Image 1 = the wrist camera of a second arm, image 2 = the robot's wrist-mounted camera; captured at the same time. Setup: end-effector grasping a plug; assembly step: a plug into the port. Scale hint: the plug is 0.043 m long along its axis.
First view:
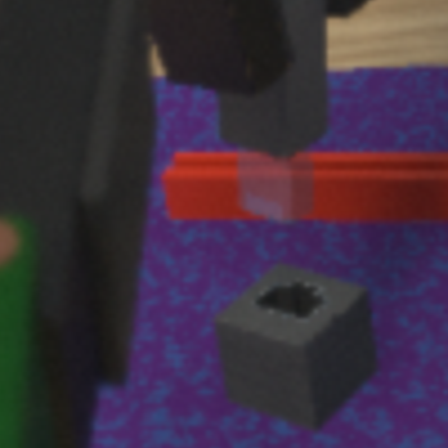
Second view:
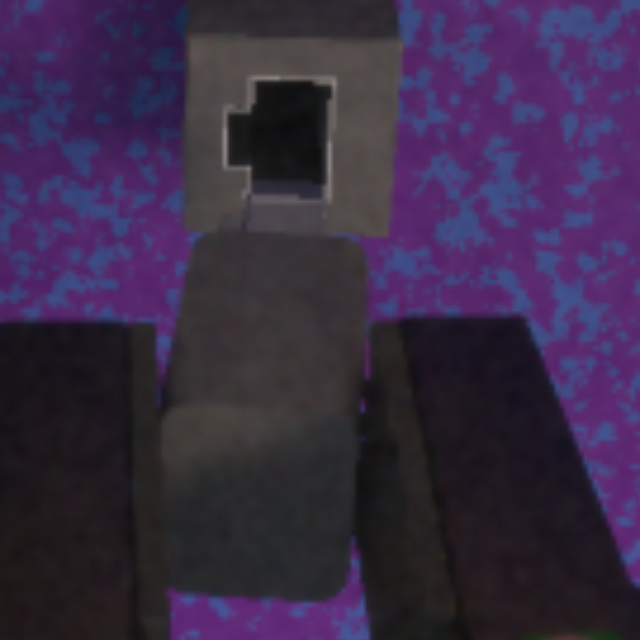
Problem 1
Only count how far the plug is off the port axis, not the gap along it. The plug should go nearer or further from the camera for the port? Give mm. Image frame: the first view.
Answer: Nearer, 1 mm.

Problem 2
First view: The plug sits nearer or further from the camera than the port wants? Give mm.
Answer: Further, 1 mm.
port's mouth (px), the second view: [289, 139]
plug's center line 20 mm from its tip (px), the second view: [273, 350]
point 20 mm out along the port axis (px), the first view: [275, 207]
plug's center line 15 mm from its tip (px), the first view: [274, 135]
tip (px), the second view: [286, 242]
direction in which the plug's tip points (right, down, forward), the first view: [0.02, 0.94, 0.35]
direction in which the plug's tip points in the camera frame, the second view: [0.12, -0.44, 0.89]
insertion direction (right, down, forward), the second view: [0.05, -0.51, 0.86]
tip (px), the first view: [277, 210]
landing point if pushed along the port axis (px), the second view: [282, 144]
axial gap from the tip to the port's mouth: 19 mm
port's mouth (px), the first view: [290, 301]
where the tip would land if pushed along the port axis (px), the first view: [290, 298]

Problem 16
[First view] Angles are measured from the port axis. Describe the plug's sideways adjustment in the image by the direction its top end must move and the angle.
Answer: Left, 6°

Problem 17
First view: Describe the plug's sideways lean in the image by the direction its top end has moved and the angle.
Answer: Right, 6°
